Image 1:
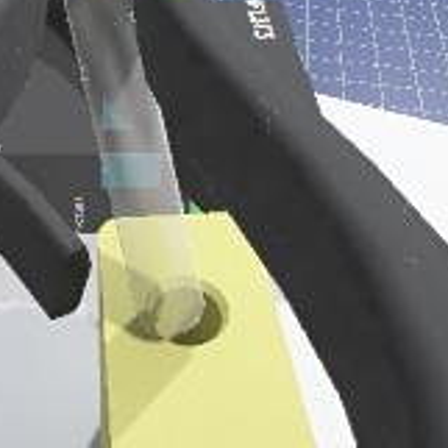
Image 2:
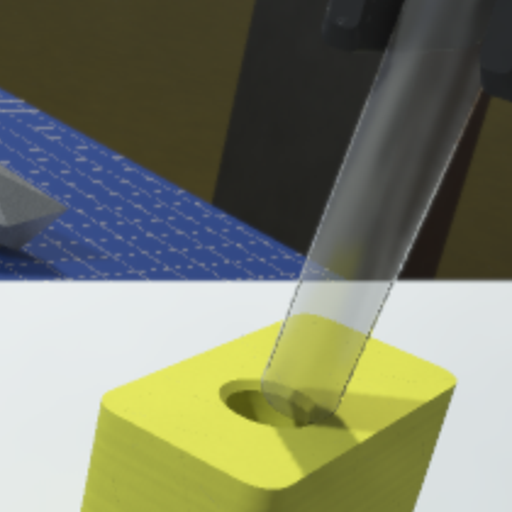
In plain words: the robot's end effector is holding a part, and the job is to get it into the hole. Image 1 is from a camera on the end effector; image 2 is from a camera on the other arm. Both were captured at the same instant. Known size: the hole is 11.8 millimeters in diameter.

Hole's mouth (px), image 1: (186, 309)
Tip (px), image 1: (172, 314)
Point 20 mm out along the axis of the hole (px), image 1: (189, 207)
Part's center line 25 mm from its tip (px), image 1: (138, 167)
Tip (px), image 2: (298, 395)
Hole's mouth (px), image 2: (269, 402)
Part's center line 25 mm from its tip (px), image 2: (357, 253)
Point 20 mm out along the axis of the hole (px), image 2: (303, 268)
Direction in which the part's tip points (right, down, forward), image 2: [-0.18, 0.70, 0.69]
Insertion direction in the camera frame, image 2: [-0.16, 0.88, 0.45]
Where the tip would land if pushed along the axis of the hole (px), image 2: (295, 406)
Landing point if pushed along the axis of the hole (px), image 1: (171, 323)

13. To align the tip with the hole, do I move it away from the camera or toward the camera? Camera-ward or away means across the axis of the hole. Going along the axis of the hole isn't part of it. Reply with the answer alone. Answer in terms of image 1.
Away

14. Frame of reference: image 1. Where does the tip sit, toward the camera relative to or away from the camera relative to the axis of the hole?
Toward

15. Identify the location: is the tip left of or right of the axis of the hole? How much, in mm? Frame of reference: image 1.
2 mm left

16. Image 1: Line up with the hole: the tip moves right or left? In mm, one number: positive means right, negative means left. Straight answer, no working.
2

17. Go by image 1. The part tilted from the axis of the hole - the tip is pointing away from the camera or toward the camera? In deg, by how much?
11° toward

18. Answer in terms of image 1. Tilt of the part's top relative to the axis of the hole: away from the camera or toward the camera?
Away

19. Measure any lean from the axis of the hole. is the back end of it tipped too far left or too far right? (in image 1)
left

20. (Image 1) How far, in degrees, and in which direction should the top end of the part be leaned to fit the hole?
14° to the right

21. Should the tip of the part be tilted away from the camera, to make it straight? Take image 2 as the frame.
No
